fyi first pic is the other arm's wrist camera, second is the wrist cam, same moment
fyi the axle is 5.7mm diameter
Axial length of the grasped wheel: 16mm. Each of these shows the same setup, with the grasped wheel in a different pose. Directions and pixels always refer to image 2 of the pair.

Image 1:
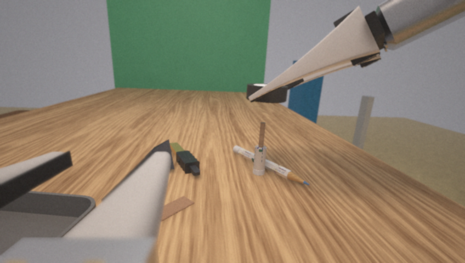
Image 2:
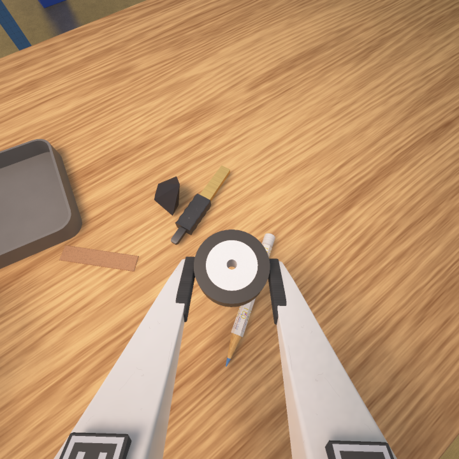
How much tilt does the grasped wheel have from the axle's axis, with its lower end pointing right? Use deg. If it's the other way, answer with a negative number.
0
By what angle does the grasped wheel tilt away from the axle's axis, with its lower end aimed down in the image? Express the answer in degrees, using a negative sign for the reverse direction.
0

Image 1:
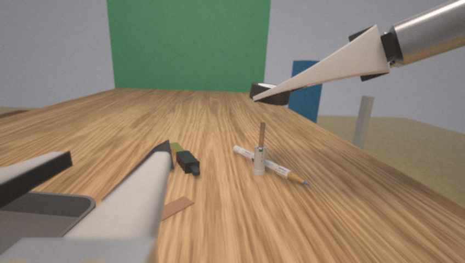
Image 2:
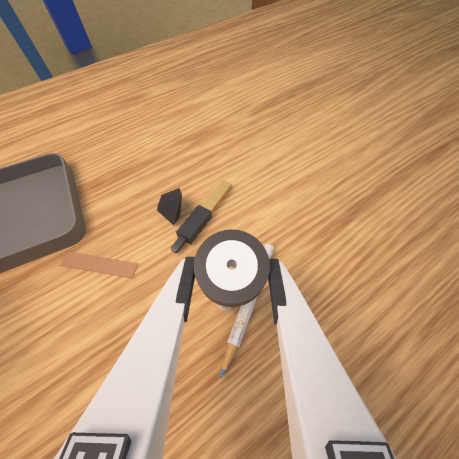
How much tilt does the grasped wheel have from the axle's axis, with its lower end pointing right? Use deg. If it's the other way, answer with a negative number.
0
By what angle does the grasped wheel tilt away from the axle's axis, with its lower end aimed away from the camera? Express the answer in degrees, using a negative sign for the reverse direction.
7
